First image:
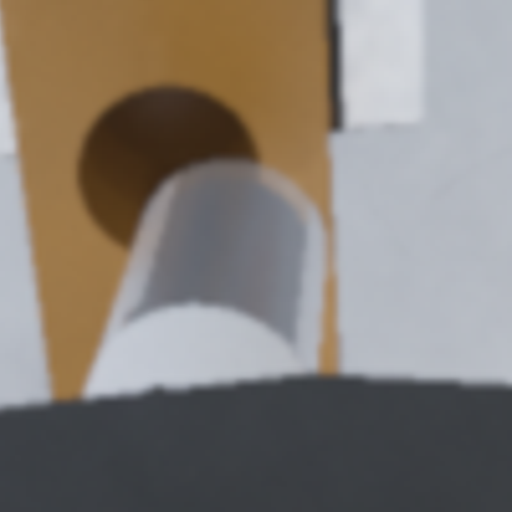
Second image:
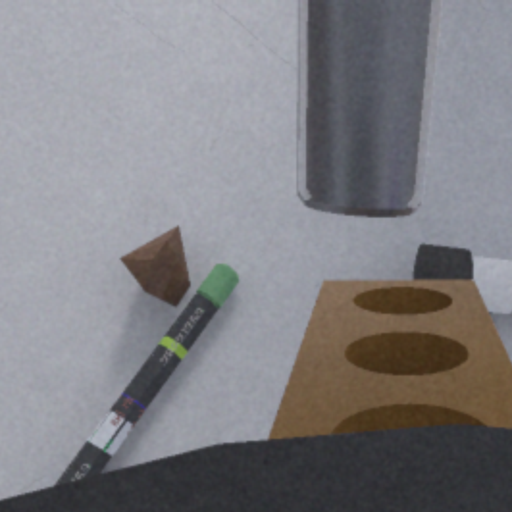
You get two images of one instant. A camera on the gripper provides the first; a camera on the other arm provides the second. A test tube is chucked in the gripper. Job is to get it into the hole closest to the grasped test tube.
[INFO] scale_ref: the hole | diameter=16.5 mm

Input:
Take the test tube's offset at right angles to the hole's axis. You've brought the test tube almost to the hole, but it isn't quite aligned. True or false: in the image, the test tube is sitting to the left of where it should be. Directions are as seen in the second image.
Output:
True
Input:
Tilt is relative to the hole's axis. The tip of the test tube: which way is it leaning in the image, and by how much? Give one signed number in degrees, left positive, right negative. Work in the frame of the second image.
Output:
4°
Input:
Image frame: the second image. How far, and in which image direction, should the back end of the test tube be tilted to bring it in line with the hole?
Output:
4° to the left
